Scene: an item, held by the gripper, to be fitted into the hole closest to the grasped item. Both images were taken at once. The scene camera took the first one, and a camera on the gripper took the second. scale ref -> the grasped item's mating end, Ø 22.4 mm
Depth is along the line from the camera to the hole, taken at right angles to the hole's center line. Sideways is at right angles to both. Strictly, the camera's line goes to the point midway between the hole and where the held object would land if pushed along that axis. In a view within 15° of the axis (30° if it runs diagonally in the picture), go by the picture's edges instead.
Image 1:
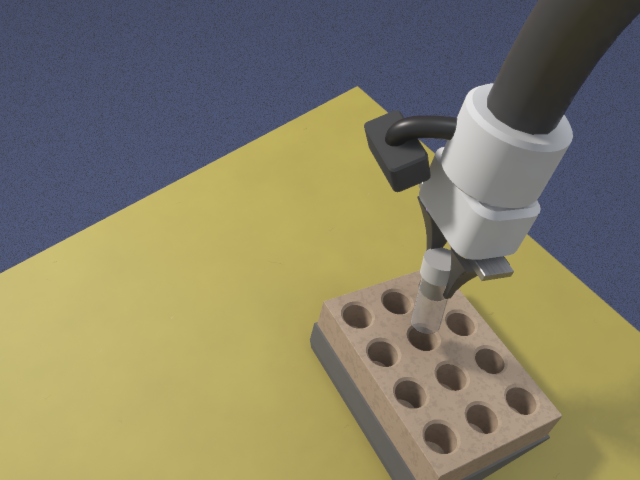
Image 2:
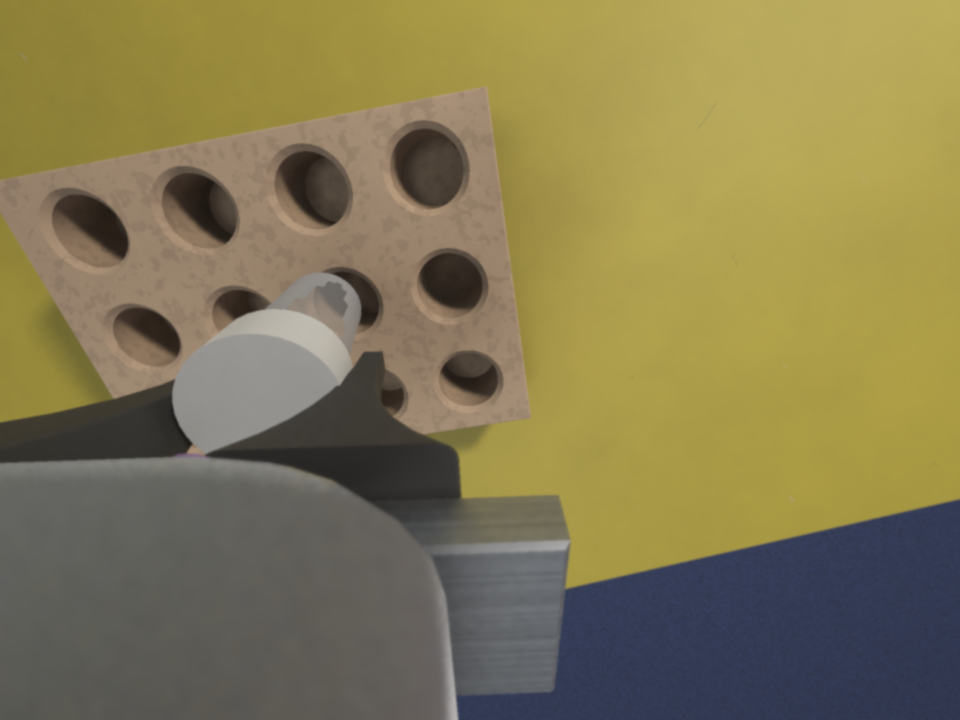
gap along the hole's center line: 18 mm
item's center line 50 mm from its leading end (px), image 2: (283, 374)
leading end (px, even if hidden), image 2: (324, 307)
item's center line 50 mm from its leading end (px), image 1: (438, 274)
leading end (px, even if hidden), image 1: (425, 324)
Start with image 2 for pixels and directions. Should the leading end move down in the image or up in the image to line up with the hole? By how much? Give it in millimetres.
down, 5 mm
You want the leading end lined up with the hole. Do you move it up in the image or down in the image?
down
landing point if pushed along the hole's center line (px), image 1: (418, 338)
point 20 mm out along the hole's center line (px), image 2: (326, 323)
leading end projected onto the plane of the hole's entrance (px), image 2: (341, 293)
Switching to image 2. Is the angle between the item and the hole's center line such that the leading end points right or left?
left
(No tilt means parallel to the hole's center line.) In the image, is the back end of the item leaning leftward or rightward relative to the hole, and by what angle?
Rightward, 9°
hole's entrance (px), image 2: (344, 305)
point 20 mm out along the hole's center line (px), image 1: (430, 321)
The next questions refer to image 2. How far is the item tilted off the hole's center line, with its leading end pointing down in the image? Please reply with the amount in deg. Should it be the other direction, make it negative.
1
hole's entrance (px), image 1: (423, 337)
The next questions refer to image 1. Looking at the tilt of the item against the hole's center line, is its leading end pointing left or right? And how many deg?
right, 7 degrees
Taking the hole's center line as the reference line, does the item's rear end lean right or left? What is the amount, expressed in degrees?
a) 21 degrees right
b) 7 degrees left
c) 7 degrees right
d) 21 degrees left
b
